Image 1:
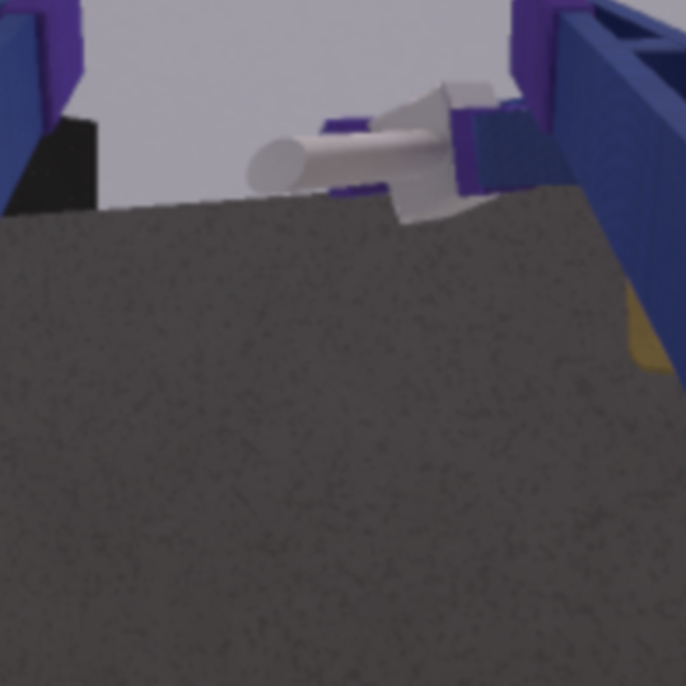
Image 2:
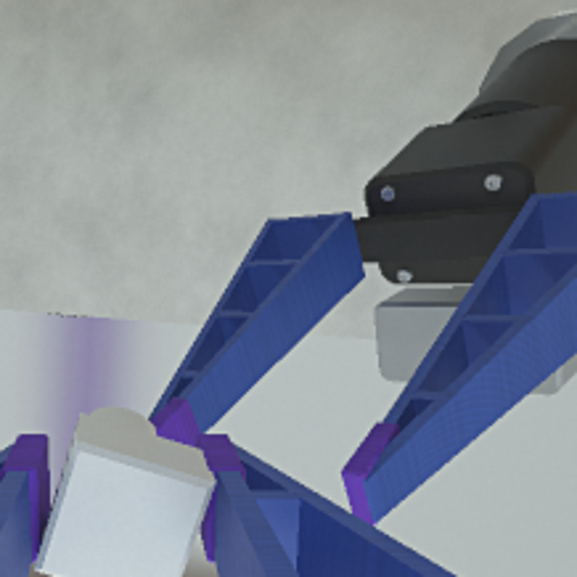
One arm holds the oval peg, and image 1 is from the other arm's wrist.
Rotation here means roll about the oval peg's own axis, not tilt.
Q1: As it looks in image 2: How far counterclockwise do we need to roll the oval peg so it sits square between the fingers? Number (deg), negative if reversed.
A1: 17.7

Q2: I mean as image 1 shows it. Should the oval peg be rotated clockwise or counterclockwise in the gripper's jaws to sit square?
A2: Clockwise
